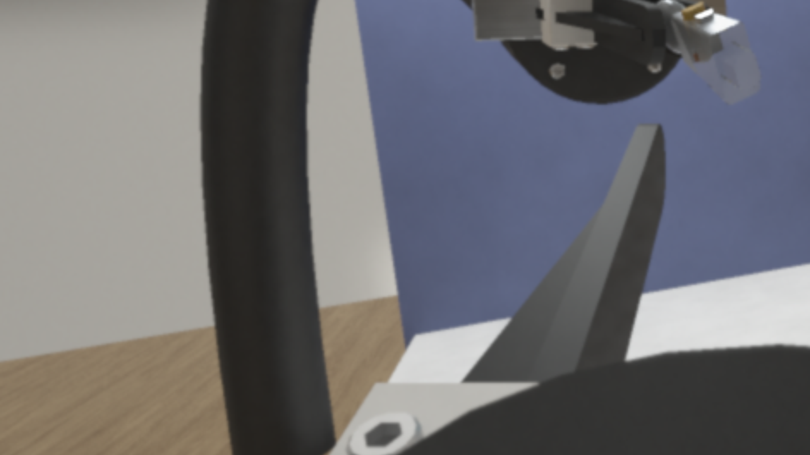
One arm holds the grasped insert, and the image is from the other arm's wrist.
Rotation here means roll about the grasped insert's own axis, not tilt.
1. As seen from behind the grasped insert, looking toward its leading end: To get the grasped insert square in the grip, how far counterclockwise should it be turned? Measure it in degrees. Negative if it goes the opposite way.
19
